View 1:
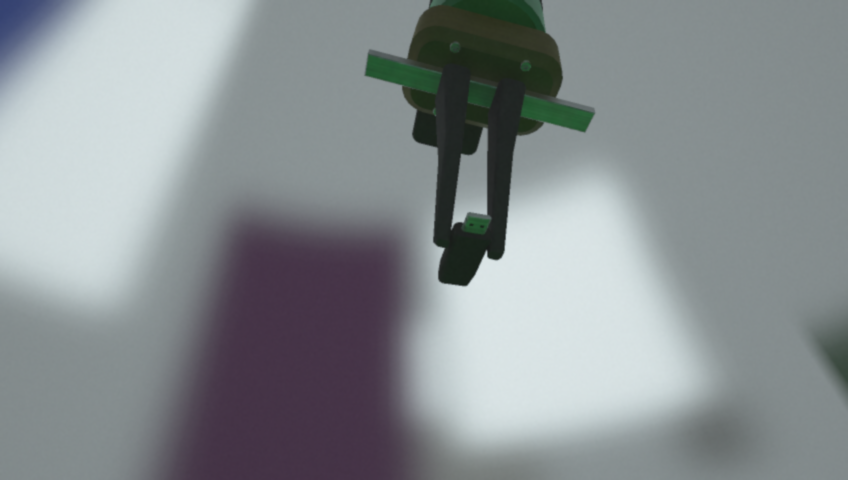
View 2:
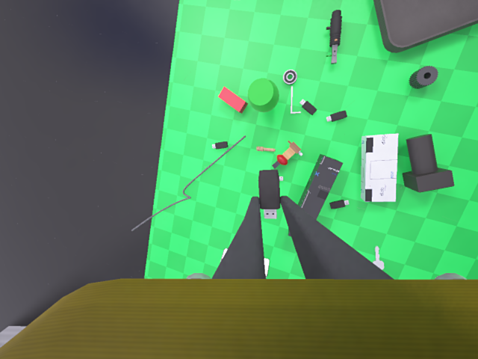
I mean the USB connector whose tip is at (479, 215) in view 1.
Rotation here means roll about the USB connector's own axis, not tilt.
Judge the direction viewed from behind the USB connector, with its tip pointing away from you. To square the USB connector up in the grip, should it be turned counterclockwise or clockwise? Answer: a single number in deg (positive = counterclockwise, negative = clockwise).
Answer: 8
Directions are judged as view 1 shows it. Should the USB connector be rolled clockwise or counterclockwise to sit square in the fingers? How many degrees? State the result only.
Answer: Clockwise, 8°
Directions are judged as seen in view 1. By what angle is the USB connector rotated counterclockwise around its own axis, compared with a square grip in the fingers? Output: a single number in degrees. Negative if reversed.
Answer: 8
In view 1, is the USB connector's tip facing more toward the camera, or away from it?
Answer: Toward
